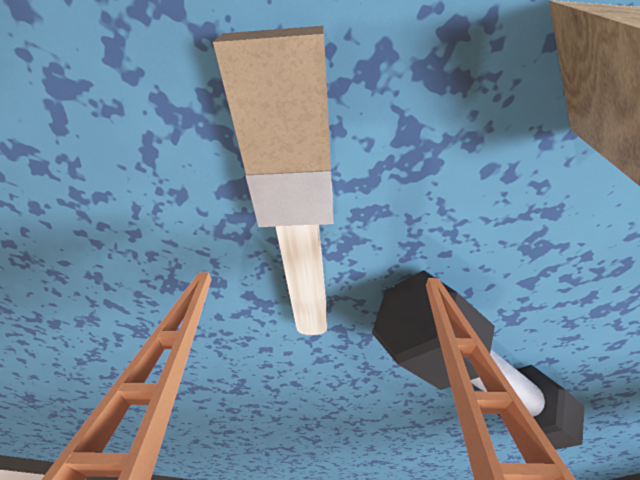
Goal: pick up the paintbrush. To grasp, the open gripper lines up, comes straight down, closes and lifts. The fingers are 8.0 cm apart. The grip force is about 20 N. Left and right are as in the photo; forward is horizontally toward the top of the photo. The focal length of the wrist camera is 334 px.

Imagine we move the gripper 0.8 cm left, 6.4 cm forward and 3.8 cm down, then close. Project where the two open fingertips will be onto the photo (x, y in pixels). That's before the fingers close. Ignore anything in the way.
(170, 55) and (418, 61)

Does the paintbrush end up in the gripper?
Yes.
